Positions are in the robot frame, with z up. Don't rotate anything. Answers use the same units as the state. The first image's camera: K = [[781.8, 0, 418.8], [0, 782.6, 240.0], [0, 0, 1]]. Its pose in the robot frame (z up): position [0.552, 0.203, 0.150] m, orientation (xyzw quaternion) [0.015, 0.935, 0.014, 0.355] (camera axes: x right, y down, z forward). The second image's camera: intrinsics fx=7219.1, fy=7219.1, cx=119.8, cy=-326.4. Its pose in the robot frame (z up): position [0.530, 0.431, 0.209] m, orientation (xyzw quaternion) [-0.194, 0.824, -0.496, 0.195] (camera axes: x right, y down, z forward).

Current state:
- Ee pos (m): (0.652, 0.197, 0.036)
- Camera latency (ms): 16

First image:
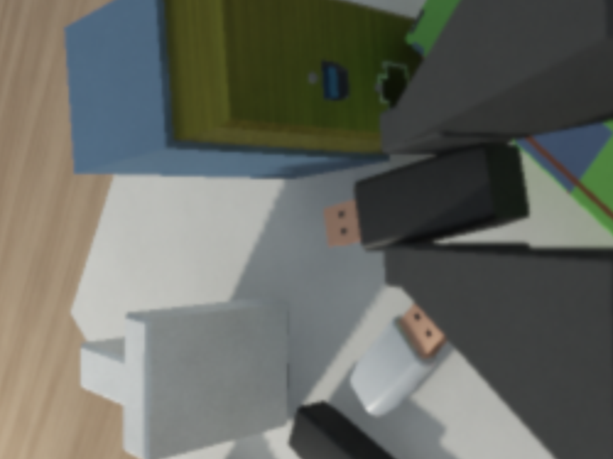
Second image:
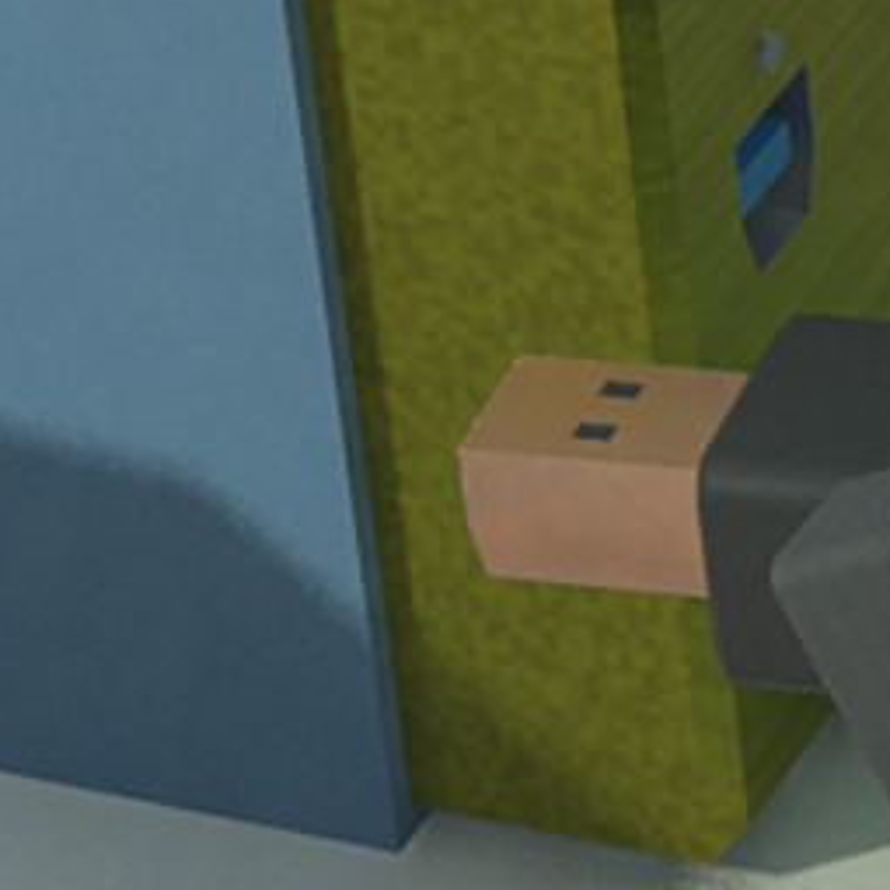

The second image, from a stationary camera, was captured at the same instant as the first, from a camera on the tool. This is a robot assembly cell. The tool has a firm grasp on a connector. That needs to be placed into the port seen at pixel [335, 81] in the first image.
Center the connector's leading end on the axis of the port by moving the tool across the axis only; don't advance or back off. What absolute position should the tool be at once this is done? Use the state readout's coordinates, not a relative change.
(0.654, 0.165, 0.033)
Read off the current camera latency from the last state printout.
16 ms
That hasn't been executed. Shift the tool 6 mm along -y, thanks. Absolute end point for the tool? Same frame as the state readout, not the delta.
(0.652, 0.191, 0.036)
